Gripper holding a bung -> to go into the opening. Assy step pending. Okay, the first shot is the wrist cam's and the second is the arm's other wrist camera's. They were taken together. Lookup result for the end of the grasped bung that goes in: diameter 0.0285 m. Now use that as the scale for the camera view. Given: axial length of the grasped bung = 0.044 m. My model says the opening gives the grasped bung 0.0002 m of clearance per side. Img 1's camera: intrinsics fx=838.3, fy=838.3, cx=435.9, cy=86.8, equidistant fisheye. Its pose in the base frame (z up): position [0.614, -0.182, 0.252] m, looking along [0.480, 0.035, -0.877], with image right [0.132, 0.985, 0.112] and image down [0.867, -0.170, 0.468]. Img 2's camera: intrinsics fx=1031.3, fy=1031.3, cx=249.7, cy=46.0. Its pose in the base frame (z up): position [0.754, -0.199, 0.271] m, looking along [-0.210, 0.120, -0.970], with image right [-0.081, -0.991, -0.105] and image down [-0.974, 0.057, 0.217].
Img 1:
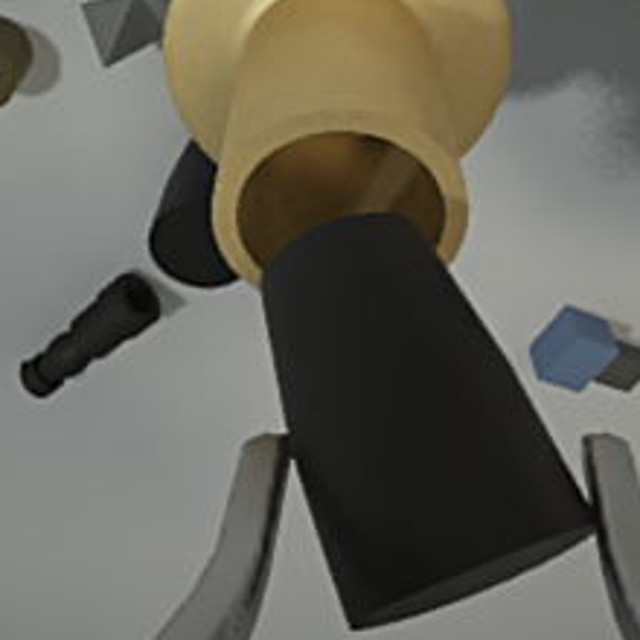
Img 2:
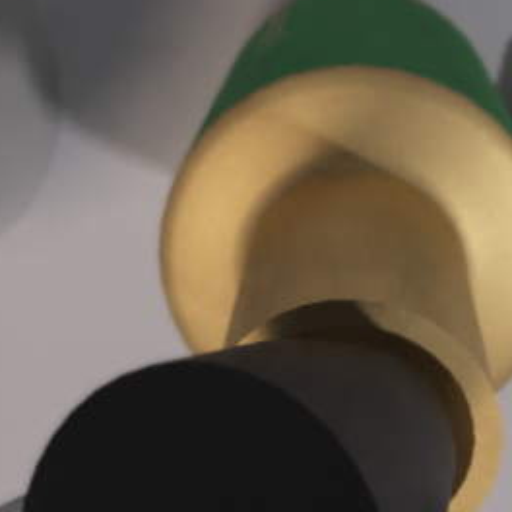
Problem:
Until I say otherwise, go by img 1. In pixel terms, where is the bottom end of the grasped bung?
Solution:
(343, 265)

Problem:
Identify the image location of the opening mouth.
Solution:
(341, 221)

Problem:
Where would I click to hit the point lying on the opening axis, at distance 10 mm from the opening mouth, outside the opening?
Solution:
(342, 268)

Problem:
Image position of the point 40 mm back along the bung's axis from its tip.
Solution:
(462, 548)

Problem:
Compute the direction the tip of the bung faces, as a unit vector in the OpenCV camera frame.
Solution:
[-0.38, -0.70, 0.60]

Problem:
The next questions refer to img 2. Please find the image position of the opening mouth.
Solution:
(352, 435)

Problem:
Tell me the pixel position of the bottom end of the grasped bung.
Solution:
(353, 447)

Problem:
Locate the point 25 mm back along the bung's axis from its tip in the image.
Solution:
(280, 505)

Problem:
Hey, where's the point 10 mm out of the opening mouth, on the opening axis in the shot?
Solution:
(351, 488)

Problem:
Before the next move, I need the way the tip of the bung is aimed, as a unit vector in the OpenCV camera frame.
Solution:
[0.36, 0.15, 0.92]

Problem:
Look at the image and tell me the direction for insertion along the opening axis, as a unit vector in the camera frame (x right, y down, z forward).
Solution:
[0.10, -0.22, 0.97]

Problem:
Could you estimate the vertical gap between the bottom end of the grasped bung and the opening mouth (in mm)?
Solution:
6.2 mm

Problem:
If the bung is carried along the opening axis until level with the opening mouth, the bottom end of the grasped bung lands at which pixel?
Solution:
(353, 415)

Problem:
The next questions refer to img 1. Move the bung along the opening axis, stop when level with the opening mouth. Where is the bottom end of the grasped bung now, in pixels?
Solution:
(342, 236)

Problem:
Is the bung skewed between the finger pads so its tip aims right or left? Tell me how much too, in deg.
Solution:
left, 22°

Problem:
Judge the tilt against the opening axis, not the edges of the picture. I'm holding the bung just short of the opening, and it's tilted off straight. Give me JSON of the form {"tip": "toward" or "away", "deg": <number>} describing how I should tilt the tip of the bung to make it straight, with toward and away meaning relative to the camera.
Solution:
{"tip": "away", "deg": 20}

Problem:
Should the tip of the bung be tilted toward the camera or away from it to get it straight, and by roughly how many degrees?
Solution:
Away from the camera, 20°

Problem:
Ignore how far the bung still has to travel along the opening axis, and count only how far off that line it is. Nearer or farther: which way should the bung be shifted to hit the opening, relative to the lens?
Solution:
Nearer

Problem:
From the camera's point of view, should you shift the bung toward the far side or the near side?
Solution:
The near side

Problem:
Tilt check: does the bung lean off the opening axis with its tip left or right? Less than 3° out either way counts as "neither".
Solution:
left

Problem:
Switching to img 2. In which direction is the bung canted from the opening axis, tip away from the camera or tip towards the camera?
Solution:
away
